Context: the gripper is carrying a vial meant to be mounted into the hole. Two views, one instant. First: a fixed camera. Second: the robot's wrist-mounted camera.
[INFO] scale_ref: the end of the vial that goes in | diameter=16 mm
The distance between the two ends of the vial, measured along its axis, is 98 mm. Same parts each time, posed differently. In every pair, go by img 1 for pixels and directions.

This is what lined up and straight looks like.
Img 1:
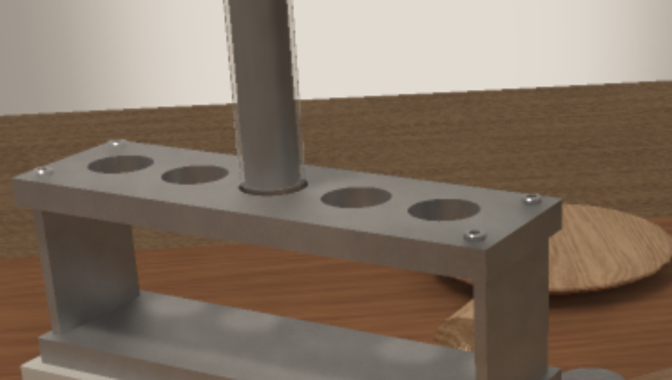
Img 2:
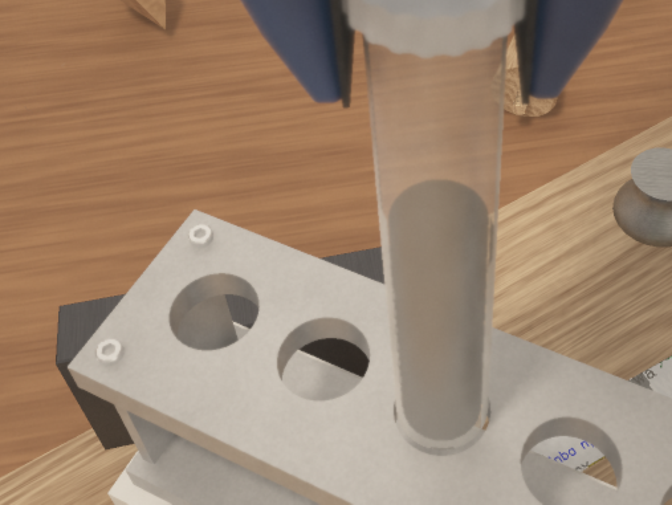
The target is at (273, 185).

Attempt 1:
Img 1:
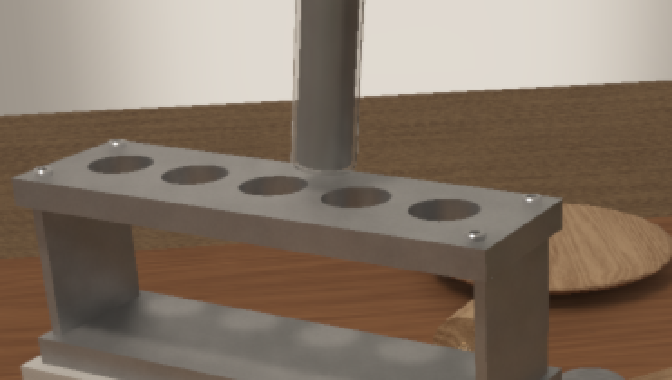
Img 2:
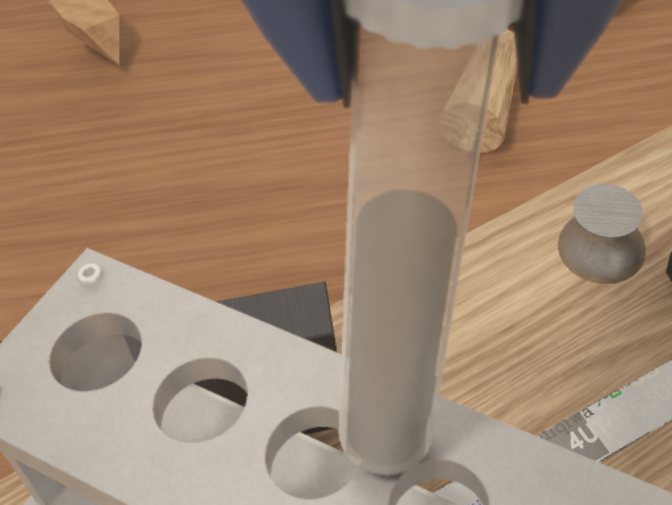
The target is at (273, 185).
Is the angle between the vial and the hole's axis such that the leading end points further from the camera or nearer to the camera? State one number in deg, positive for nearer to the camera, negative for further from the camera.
0

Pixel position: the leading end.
(323, 167)

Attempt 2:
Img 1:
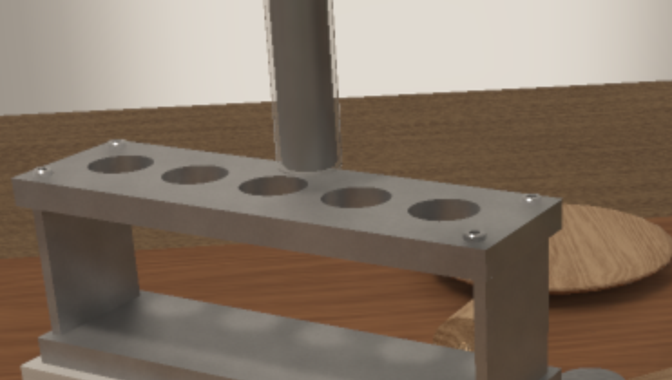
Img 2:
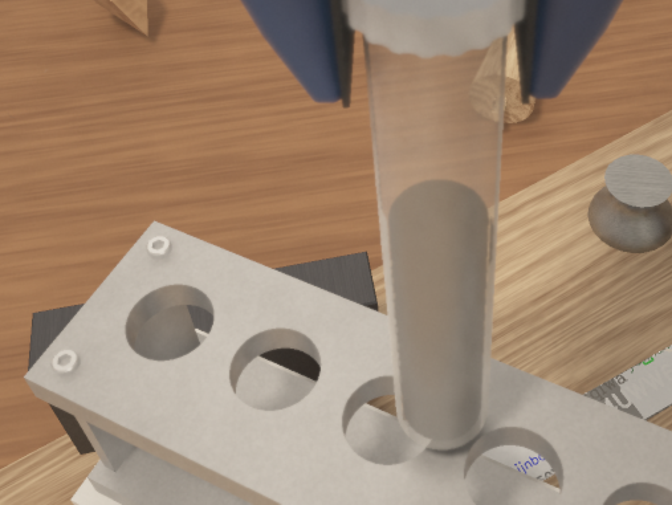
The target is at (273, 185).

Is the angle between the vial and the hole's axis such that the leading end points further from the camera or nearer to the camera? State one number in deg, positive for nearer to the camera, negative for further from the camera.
0

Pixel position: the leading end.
(310, 168)
